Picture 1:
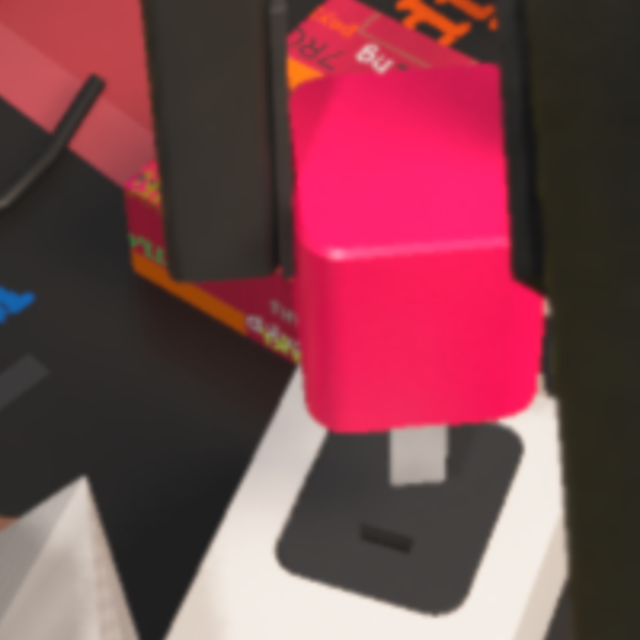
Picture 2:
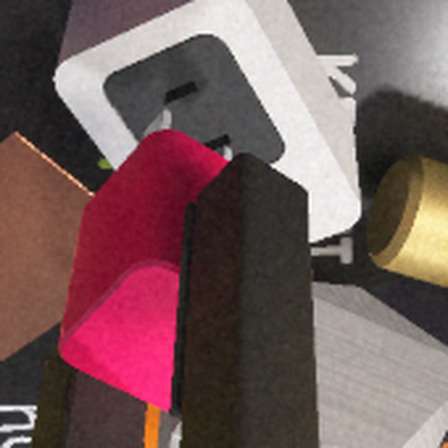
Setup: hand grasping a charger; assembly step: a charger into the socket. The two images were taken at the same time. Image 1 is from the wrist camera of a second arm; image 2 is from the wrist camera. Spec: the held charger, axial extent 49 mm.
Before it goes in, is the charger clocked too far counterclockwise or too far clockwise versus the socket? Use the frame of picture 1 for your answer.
counterclockwise
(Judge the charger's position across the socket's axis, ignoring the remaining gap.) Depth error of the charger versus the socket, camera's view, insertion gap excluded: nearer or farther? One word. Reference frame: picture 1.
farther
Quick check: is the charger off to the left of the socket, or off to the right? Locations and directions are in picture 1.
It's off to the right.
